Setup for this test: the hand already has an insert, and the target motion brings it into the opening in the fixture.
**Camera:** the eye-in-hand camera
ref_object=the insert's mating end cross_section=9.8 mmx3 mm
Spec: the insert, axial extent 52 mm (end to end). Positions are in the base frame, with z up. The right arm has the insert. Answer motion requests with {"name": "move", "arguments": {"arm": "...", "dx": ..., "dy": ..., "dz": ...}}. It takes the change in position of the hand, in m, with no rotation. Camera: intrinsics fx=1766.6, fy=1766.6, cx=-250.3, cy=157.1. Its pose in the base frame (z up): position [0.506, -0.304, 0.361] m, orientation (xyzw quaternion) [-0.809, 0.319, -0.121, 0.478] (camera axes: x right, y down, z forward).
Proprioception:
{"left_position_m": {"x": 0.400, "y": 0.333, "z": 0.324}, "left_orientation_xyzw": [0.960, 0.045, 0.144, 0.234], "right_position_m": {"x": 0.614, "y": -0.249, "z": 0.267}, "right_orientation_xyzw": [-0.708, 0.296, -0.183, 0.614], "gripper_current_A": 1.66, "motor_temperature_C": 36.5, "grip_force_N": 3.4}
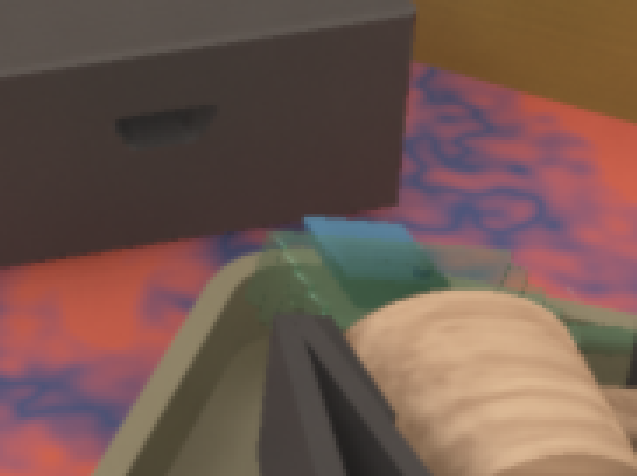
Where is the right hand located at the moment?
{"x": 0.614, "y": -0.249, "z": 0.267}

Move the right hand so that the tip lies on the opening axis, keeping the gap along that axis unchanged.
{"name": "move", "arguments": {"arm": "right", "dx": -0.007, "dy": 0.005, "dz": -0.002}}

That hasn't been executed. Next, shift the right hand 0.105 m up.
{"name": "move", "arguments": {"arm": "right", "dx": 0.000, "dy": 0.000, "dz": 0.105}}
